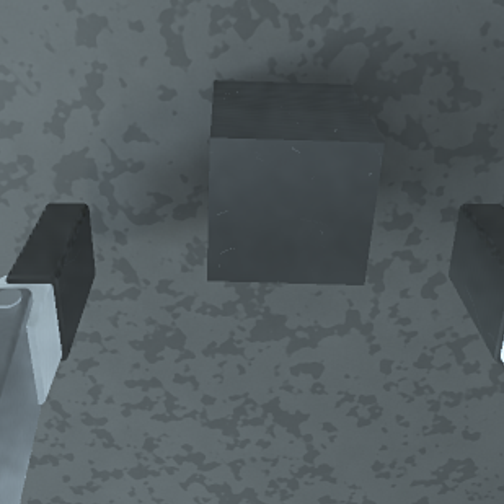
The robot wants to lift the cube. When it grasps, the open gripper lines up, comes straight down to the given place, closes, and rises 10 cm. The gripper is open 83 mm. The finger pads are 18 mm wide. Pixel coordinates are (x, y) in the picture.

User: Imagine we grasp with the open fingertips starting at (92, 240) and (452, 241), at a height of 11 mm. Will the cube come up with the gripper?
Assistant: Yes
